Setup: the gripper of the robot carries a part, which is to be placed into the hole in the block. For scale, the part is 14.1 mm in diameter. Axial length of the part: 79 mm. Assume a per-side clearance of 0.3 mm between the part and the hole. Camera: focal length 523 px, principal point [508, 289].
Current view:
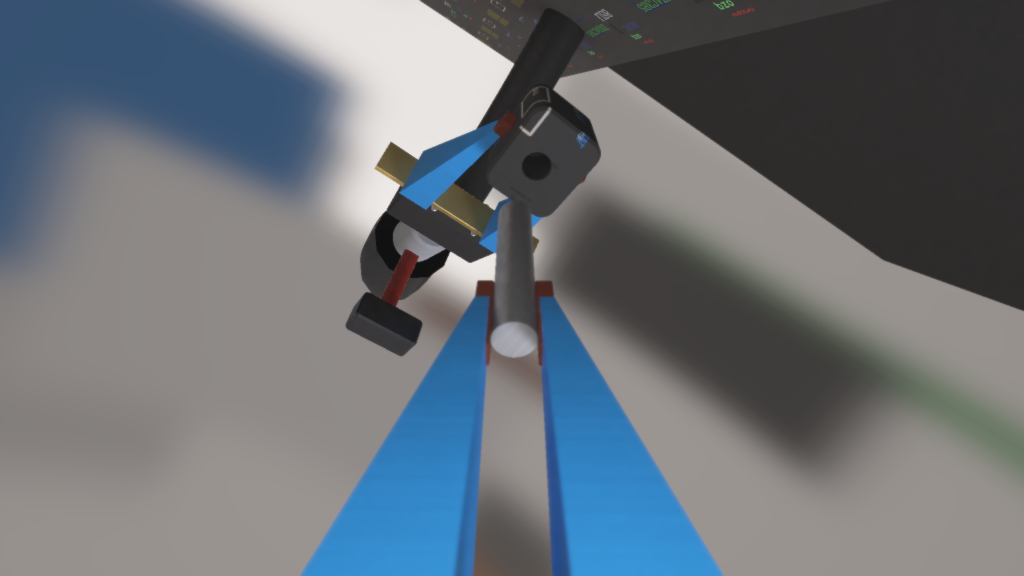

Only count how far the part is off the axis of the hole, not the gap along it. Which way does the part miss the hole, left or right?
left
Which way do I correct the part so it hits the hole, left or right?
right
